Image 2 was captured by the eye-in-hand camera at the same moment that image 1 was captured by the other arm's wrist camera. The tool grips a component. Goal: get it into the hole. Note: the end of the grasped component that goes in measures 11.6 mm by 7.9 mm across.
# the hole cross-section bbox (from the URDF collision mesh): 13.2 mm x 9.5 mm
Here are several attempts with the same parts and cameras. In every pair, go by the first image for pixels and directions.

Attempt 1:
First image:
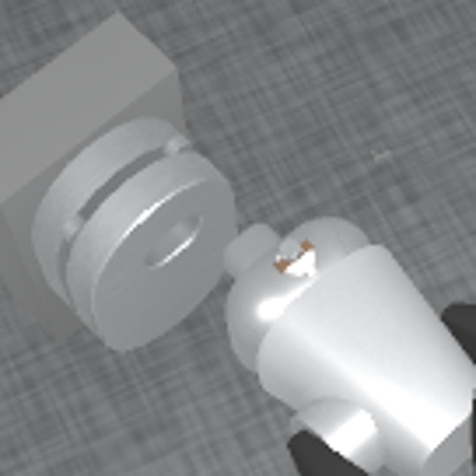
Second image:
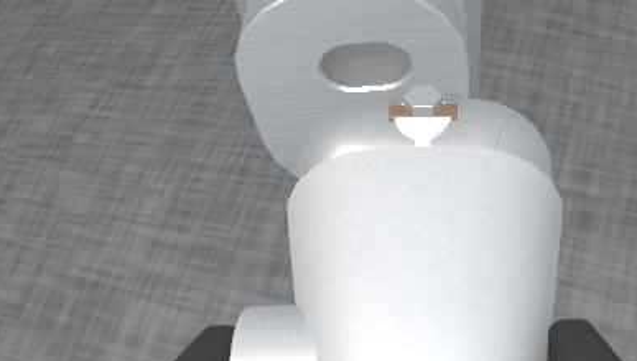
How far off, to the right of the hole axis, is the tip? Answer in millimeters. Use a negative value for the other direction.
8.8
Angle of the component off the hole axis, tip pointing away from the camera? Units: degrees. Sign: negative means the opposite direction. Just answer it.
8
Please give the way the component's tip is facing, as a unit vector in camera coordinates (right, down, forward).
[-0.67, -0.65, 0.36]
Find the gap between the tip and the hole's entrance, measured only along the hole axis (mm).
9.4 mm

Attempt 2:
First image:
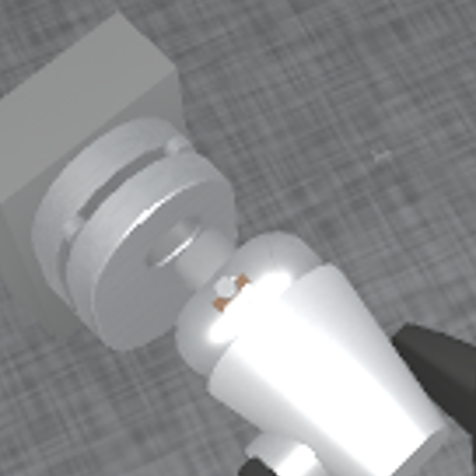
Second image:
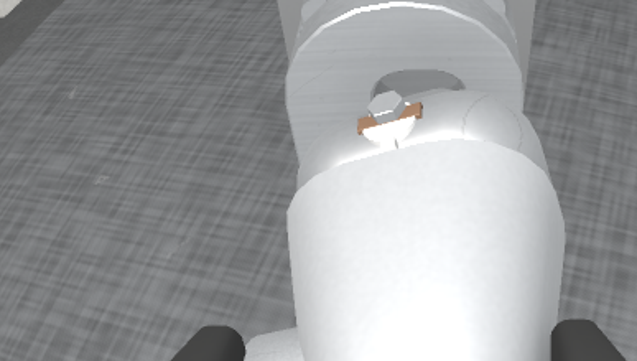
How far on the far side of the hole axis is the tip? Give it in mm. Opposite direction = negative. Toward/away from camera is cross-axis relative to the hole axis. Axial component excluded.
-0.6
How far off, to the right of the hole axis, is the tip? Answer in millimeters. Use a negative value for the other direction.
1.7
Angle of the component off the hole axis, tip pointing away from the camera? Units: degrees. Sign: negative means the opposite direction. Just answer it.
0
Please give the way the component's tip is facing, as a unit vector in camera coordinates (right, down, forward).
[-0.68, -0.70, 0.22]
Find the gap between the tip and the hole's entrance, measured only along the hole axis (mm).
4.4 mm

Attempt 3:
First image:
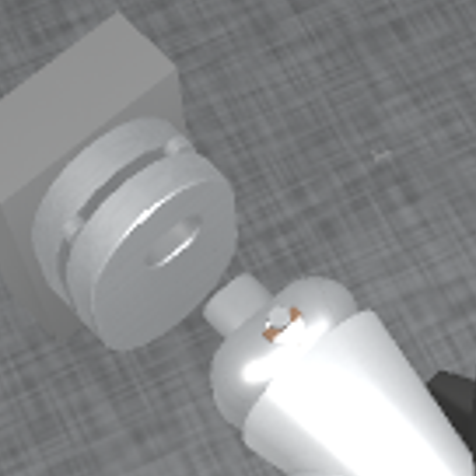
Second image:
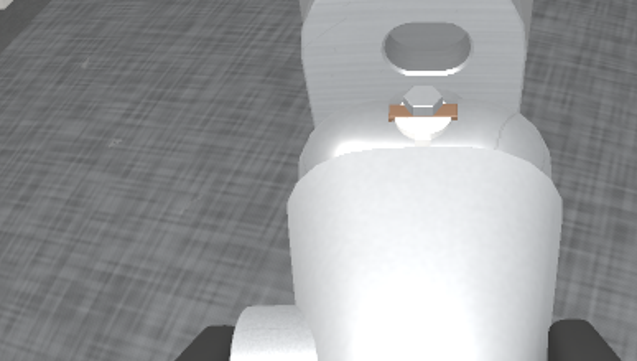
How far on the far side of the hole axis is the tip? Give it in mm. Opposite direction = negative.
0.0
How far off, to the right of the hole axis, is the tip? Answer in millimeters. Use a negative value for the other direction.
0.0
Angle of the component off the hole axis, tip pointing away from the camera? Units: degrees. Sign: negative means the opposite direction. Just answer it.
0
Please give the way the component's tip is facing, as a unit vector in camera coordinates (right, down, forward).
[-0.68, -0.70, 0.22]
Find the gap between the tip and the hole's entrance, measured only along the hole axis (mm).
14.6 mm

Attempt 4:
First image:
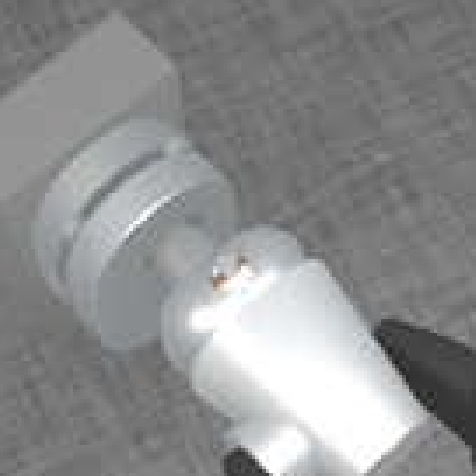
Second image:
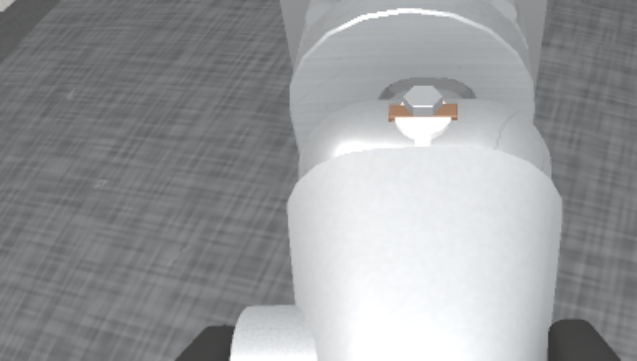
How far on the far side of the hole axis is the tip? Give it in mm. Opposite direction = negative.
-0.5
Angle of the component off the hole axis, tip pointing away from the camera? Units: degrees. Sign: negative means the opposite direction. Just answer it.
0
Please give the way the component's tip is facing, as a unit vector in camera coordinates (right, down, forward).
[-0.68, -0.70, 0.22]
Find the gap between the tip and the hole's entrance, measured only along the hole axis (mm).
1.2 mm

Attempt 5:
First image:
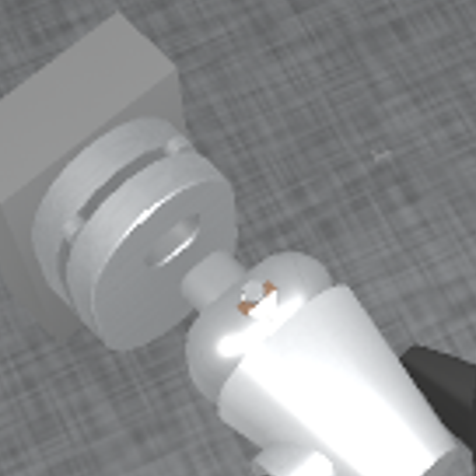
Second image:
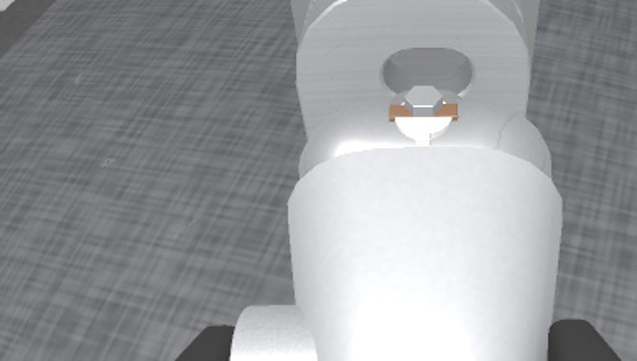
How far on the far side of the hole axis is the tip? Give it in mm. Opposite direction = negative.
-0.1
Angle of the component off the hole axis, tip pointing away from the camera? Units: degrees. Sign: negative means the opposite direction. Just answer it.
0
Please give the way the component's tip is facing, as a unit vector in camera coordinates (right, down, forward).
[-0.68, -0.70, 0.22]
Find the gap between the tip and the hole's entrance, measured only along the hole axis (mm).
8.0 mm

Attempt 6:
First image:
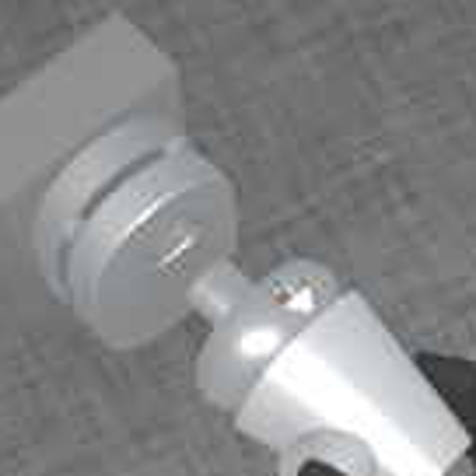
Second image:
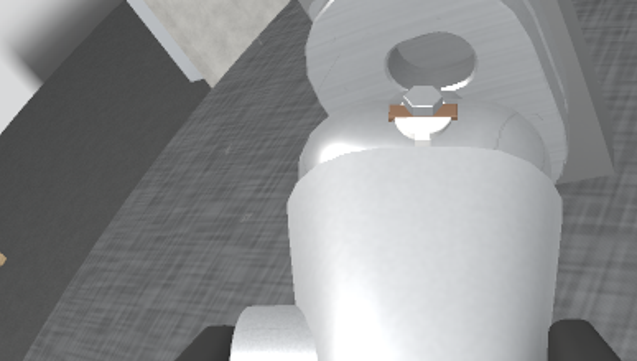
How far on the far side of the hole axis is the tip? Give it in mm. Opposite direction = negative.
1.9
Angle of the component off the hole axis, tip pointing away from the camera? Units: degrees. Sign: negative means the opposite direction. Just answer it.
-8
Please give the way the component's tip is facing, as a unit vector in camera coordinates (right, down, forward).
[-0.74, -0.66, 0.09]
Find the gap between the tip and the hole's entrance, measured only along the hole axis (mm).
8.7 mm
